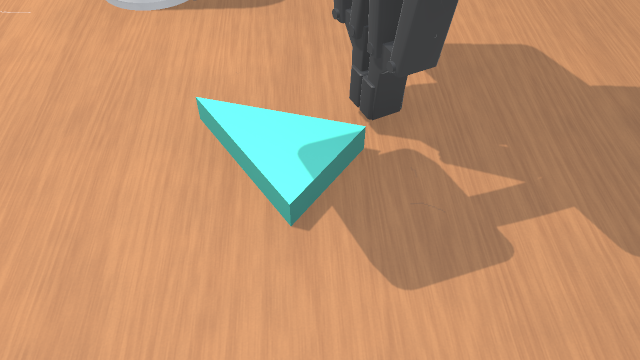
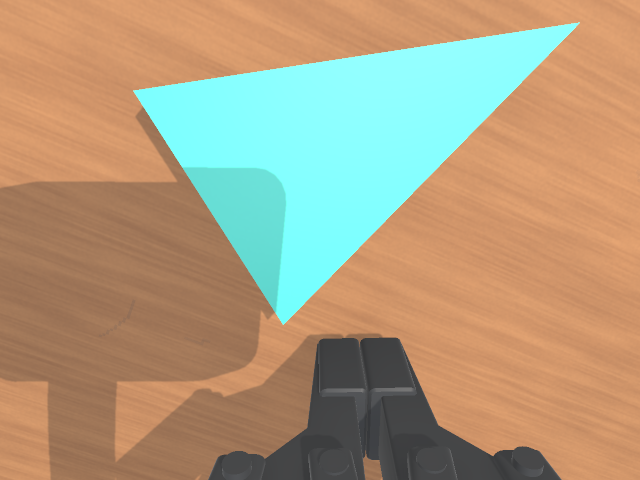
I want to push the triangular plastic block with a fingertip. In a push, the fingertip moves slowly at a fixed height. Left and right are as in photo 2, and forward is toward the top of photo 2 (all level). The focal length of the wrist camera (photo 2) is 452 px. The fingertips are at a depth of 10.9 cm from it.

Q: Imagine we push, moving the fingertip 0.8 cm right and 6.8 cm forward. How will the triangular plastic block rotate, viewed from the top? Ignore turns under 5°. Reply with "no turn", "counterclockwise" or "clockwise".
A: counterclockwise
